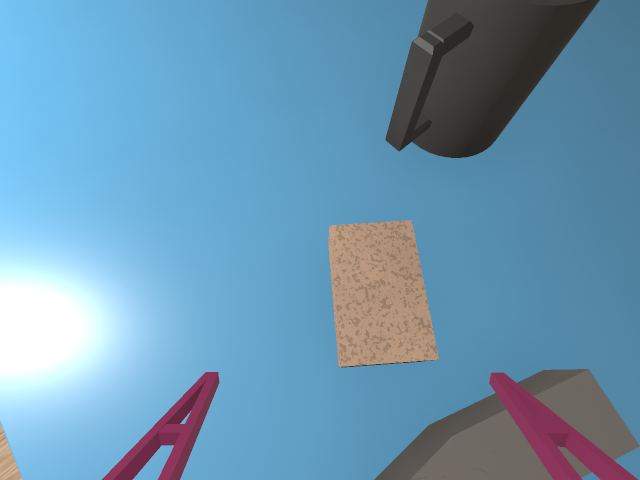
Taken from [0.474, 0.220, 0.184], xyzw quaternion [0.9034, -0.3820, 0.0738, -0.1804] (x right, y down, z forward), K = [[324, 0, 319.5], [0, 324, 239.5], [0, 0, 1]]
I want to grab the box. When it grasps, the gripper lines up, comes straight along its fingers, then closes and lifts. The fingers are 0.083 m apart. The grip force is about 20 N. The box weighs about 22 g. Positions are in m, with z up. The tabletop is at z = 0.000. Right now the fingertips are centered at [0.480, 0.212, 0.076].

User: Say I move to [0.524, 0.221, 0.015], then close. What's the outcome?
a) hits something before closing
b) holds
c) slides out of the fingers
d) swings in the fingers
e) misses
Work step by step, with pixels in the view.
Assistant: Open fingertips: [307, 298] and [465, 298]
Their height above the table: 0.015 m
Way in: clear.
The fingers overlap it by 0.019 m from their tips.
Width at the pads: 0.044 m
Once gripped, the pads press on it head-on.
Weight: about 22 g
Center of mass: [375, 293]
The pads can hold that.
Answer: b

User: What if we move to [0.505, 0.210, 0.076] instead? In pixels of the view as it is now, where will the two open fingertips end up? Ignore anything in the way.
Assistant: [280, 323] and [535, 323]

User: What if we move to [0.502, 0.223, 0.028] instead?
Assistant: [270, 322] and [447, 322]
